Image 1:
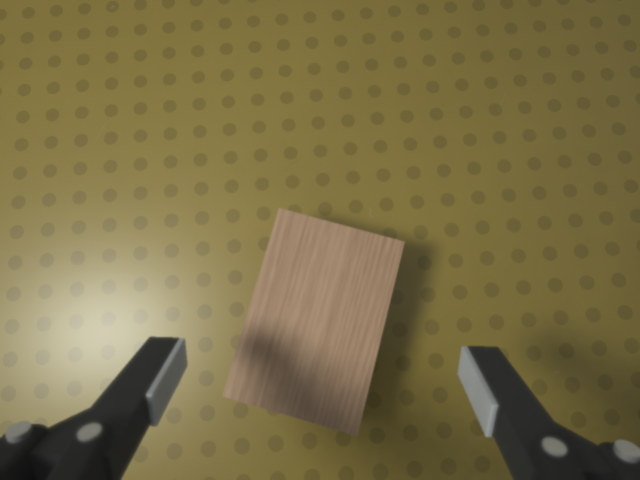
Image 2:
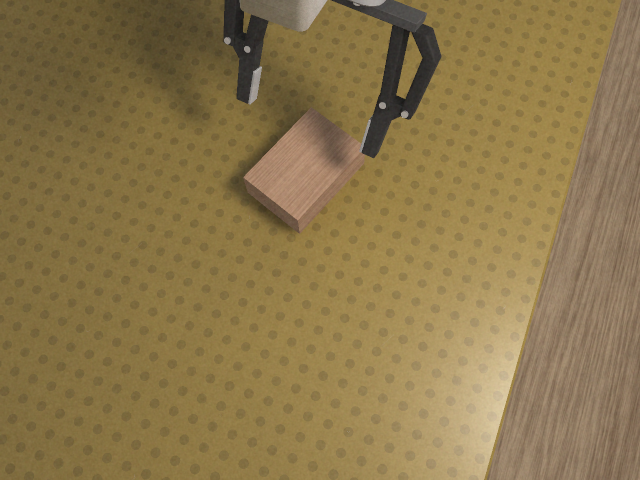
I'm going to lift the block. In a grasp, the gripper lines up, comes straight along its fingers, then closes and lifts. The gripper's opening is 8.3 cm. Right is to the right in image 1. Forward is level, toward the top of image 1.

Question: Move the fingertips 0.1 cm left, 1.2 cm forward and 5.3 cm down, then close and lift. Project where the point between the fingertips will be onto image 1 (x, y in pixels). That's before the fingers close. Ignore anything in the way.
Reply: (321, 315)

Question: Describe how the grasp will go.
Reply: It's held firmly, and lifts cleanly.

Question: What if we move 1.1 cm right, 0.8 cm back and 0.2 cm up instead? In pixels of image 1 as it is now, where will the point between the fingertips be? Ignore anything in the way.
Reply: (361, 385)
